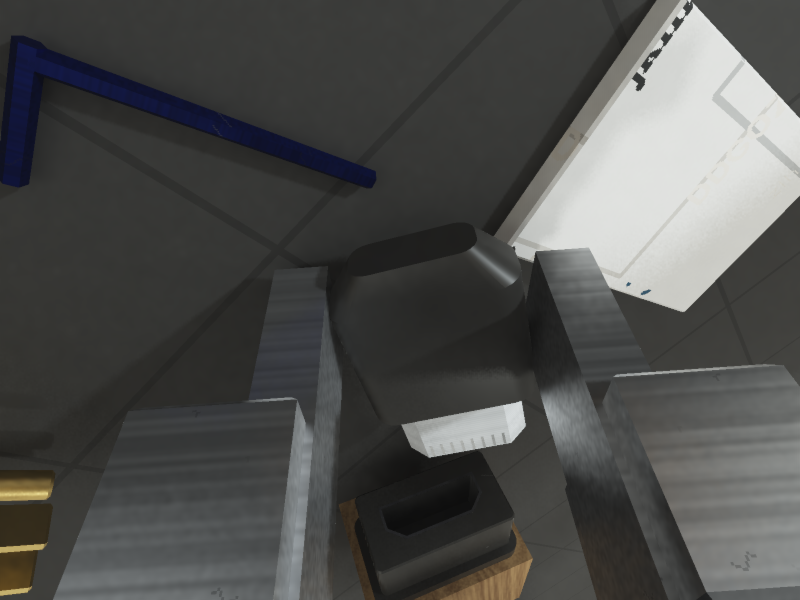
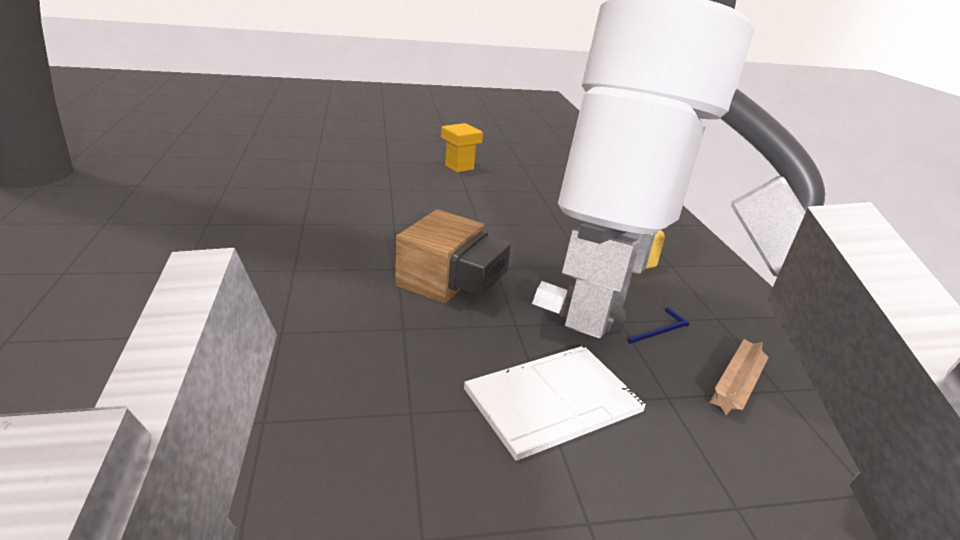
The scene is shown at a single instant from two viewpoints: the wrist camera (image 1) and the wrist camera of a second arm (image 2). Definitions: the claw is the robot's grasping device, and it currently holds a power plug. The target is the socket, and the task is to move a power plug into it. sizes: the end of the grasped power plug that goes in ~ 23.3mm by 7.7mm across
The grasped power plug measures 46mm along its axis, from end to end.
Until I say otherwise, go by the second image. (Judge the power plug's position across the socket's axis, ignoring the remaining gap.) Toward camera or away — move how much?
6.7 mm away from the camera.
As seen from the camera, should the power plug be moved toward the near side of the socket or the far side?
far
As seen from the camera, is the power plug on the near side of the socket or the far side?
near
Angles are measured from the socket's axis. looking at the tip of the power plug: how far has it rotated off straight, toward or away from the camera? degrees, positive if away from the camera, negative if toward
-12°
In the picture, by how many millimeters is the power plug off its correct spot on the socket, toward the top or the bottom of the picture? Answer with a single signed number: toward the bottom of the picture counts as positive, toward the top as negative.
+4.0 mm
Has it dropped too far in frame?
Yes
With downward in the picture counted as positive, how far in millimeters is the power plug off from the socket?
+4.0 mm
